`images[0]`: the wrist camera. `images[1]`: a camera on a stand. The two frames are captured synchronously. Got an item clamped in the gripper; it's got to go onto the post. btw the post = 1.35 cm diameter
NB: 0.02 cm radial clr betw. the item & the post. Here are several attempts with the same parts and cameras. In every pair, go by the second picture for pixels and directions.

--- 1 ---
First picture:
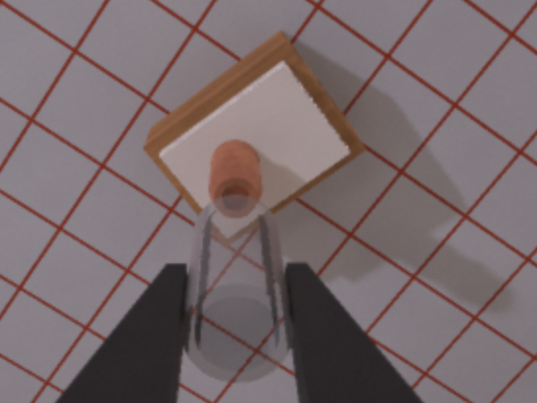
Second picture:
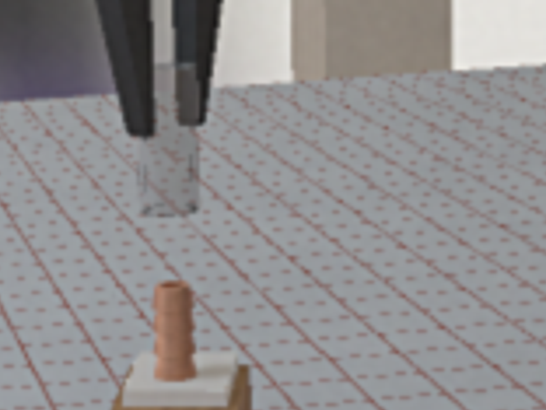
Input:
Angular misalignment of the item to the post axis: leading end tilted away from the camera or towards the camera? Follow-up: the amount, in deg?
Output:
0 deg
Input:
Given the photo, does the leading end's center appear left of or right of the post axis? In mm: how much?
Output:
0.0 mm
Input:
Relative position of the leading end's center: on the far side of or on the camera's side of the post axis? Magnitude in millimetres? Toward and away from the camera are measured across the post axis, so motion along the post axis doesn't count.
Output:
0.0 mm
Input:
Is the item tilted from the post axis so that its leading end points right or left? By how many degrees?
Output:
0 deg
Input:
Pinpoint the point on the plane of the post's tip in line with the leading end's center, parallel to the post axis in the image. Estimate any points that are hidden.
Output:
(172, 284)

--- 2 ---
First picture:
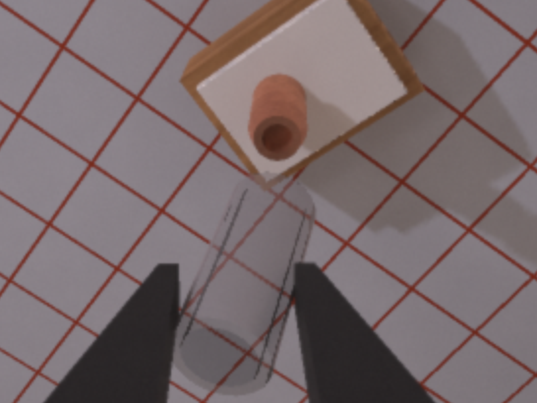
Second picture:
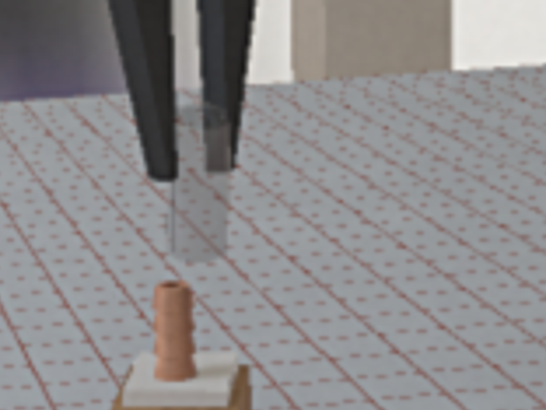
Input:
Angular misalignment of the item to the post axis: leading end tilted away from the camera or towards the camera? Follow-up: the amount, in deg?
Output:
away, 16 deg
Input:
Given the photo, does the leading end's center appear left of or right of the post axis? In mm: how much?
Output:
right, 7.6 mm
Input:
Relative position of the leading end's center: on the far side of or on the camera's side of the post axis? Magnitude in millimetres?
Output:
camera's side, 7.7 mm
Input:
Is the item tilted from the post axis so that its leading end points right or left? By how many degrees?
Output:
left, 2 deg
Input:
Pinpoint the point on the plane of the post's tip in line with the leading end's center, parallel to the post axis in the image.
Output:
(198, 290)

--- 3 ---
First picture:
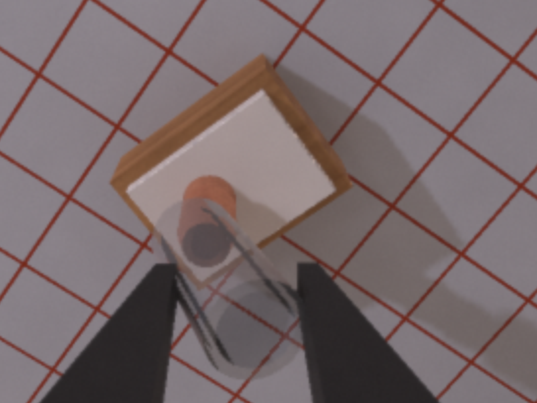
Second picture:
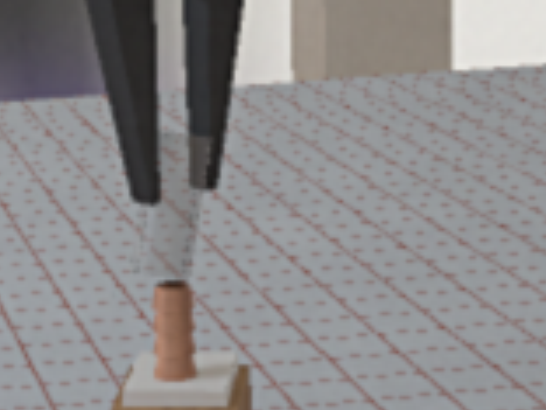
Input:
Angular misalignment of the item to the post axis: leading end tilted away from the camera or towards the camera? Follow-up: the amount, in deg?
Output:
towards, 13 deg
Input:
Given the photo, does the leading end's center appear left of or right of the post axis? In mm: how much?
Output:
left, 3.9 mm
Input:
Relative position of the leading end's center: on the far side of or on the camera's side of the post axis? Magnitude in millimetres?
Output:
far side, 0.1 mm
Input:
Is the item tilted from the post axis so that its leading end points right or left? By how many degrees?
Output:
left, 11 deg
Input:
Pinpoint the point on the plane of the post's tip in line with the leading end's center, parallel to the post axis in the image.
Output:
(159, 285)

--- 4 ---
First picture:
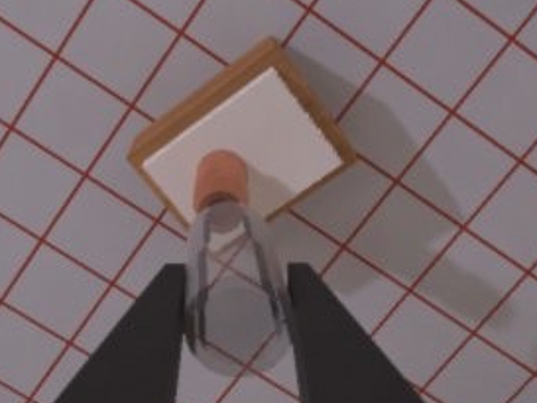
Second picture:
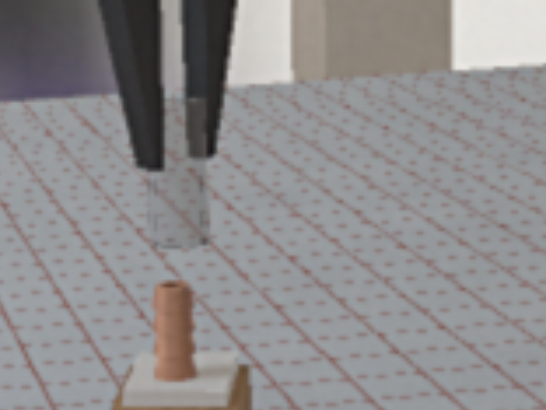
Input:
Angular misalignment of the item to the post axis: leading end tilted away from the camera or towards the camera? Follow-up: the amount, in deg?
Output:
towards, 5 deg
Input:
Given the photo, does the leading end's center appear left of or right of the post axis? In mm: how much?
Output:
right, 2.8 mm
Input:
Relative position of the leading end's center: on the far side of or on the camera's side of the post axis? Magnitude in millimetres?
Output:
far side, 0.1 mm
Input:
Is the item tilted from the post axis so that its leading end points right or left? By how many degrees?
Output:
right, 1 deg
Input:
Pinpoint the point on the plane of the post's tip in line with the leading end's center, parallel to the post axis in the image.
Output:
(181, 284)
